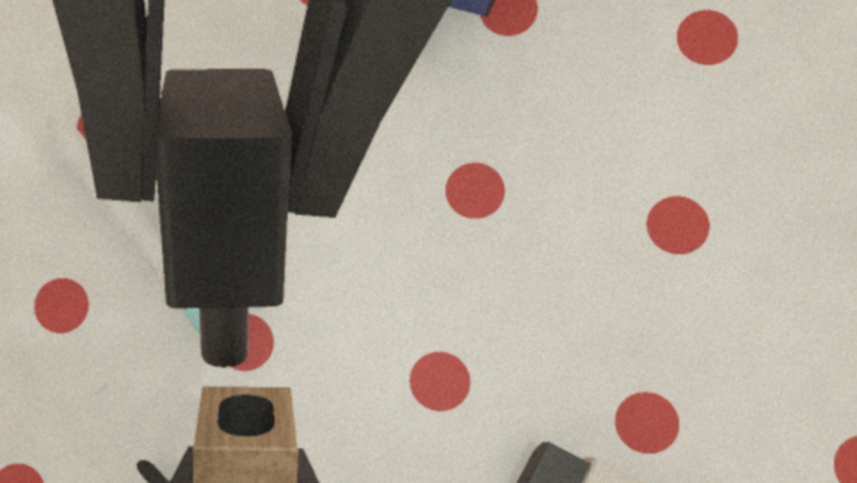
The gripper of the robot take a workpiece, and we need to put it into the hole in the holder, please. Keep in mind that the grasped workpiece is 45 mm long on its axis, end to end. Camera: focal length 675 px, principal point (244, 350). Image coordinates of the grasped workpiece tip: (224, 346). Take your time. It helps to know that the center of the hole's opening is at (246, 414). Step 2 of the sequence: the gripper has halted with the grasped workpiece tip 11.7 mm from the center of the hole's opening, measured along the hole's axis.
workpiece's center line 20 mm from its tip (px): (222, 250)
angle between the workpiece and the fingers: 18 degrees
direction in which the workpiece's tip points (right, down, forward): [-0.01, 0.81, 0.59]
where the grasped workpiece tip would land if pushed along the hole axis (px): (224, 401)

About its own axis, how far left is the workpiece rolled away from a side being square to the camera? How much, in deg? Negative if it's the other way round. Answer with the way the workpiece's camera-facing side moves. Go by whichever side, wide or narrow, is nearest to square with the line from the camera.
-1

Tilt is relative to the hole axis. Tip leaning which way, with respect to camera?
Away from the camera.

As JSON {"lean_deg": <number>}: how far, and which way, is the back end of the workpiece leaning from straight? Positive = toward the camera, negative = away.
{"lean_deg": 11}

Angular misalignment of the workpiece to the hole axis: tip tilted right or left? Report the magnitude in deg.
0 degrees

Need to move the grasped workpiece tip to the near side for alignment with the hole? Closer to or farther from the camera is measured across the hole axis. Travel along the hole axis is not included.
yes

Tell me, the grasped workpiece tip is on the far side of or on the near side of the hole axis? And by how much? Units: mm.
5 mm to the far side
